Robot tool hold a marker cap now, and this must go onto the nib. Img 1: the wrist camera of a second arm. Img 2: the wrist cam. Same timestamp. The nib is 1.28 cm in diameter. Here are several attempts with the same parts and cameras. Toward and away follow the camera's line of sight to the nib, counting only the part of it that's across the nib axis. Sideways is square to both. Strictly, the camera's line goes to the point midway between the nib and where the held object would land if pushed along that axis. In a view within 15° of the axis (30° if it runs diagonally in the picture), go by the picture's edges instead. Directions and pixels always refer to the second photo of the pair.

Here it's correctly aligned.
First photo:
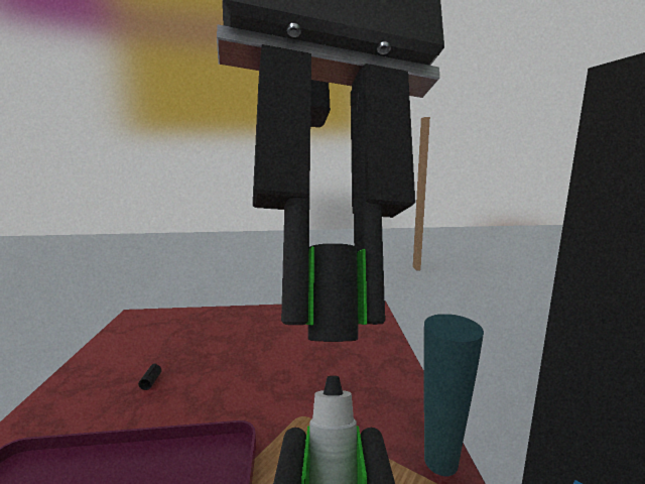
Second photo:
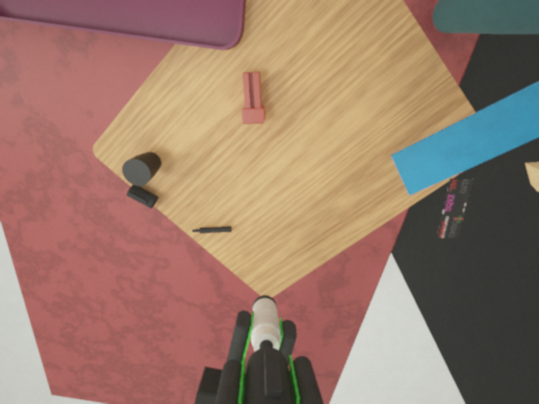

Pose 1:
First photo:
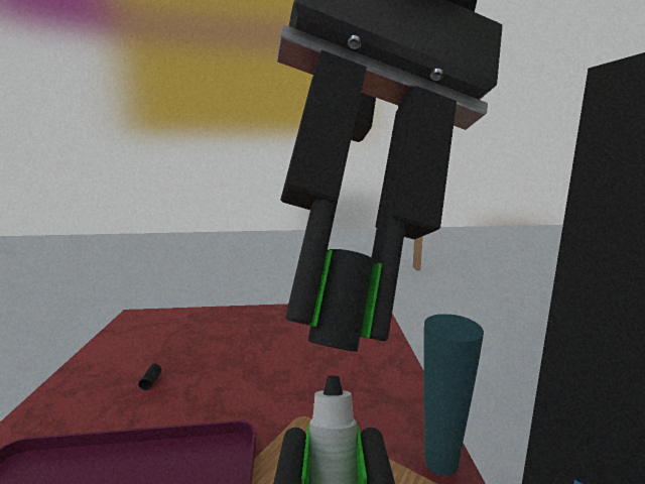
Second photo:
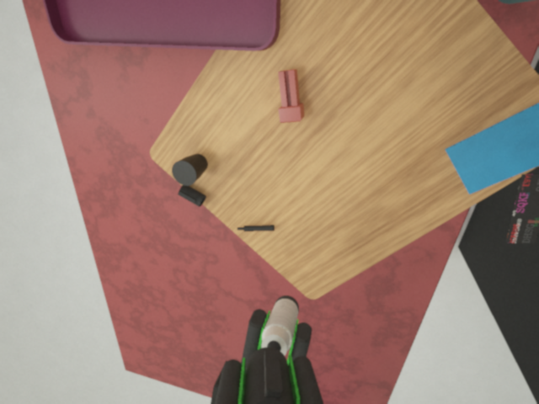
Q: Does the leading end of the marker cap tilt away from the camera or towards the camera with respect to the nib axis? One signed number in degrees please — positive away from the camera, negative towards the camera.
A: 3.8

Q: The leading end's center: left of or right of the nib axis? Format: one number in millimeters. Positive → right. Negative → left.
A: -0.2

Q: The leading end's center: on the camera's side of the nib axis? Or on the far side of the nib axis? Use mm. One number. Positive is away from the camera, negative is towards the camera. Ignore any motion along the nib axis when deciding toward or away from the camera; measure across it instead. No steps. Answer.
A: 0.7
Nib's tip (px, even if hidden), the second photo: (272, 353)

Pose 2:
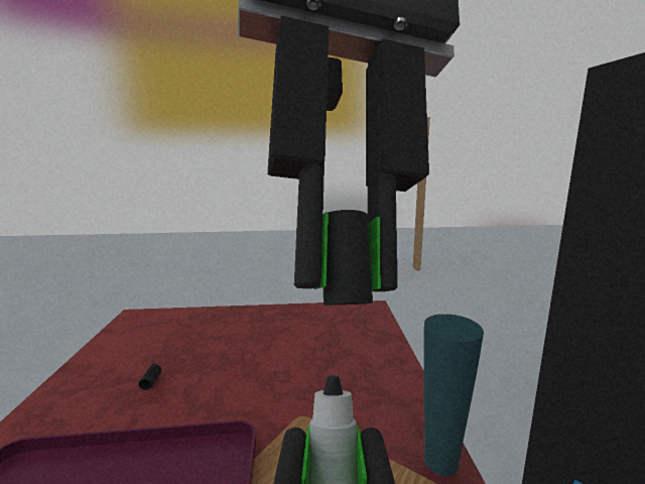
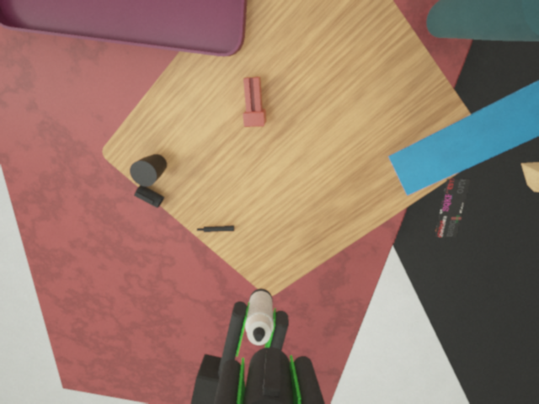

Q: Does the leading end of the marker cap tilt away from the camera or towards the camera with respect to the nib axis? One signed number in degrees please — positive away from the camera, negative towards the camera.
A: 0.3

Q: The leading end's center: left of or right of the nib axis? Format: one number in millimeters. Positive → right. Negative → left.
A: 5.1

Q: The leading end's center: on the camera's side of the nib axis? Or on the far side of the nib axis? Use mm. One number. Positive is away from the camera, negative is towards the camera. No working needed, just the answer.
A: 0.8
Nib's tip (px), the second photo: (258, 338)

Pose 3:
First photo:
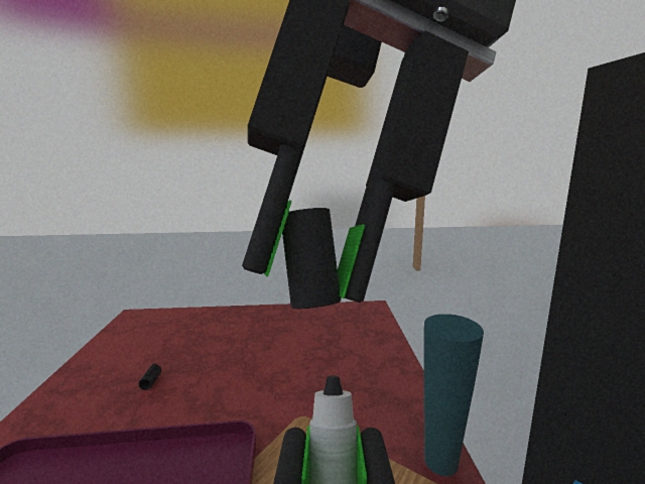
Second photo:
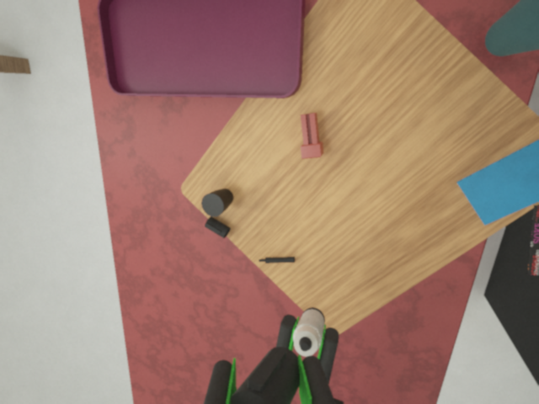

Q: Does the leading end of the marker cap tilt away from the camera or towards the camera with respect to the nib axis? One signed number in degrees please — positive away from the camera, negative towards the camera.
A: -9.7

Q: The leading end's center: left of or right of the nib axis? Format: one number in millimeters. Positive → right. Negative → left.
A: -5.1

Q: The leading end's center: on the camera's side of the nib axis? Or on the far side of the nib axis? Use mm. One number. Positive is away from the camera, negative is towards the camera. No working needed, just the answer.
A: 3.1
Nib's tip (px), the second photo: (304, 347)

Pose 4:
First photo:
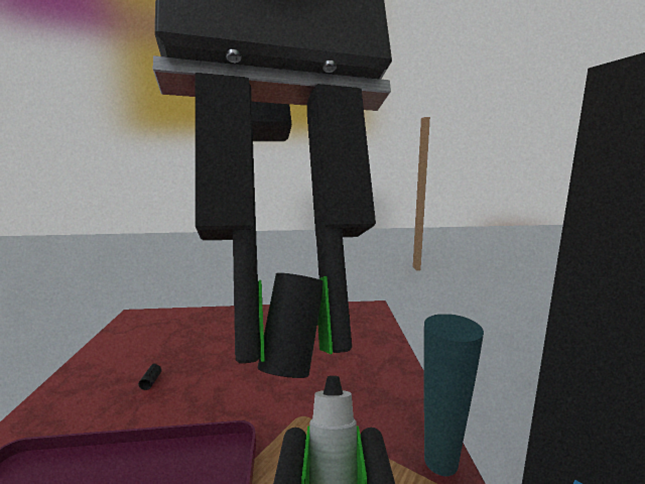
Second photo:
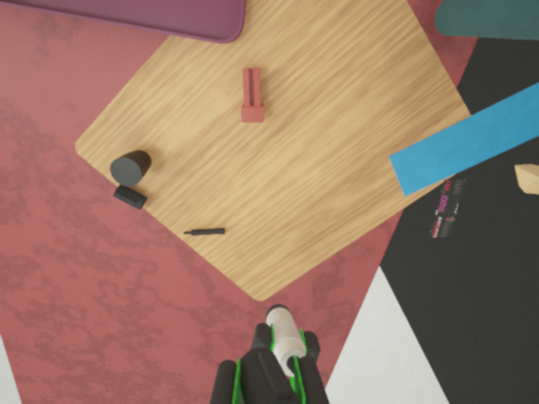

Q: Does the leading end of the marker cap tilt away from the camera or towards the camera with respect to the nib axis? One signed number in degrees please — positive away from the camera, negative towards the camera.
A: -3.0

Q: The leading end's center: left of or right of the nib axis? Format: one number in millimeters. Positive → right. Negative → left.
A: -14.7

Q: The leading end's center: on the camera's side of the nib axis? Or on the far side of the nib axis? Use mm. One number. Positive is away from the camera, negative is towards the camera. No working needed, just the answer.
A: -6.3
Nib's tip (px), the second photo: (296, 370)

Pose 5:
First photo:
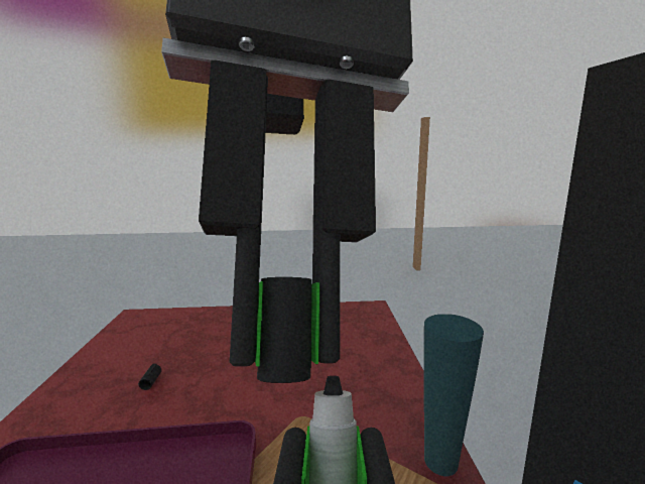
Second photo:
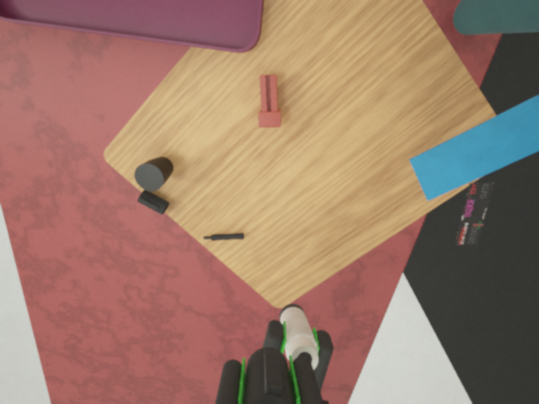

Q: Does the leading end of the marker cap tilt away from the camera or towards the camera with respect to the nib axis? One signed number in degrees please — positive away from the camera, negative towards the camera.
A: 0.0

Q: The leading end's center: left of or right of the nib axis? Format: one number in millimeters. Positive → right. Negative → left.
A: -15.5
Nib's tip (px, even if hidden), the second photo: (306, 366)
